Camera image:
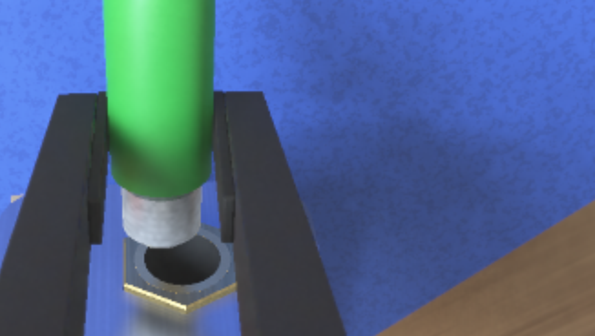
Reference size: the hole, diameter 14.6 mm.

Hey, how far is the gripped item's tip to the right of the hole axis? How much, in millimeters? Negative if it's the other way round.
-4
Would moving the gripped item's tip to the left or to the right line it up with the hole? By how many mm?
4 mm right
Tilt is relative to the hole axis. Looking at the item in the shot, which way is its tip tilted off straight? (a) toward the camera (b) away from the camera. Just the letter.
a
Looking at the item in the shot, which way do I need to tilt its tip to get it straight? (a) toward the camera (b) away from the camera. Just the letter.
b
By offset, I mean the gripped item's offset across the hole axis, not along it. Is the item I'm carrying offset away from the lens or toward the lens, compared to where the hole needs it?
It's offset toward the lens.
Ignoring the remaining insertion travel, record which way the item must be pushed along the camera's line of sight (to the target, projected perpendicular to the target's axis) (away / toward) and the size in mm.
Away, 3 mm
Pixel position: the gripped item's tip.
(161, 231)
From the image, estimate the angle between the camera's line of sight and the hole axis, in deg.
46
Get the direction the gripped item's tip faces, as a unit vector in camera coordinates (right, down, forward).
[0.02, 0.83, 0.55]
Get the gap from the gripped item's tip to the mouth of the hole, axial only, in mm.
9
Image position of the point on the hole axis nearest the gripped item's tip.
(182, 221)
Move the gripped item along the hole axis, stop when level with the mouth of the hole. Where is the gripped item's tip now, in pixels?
(162, 268)
